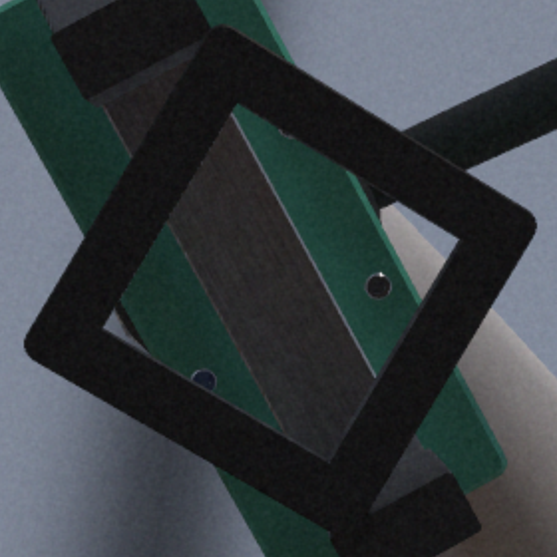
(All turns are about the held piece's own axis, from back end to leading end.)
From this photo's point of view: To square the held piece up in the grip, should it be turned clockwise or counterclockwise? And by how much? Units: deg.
30 degrees clockwise
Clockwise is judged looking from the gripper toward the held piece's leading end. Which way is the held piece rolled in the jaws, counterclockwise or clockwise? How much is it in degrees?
30 degrees clockwise
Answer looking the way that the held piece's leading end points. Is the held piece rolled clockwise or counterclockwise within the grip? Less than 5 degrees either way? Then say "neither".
clockwise
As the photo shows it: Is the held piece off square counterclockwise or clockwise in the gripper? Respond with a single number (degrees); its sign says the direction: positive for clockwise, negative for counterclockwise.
-30
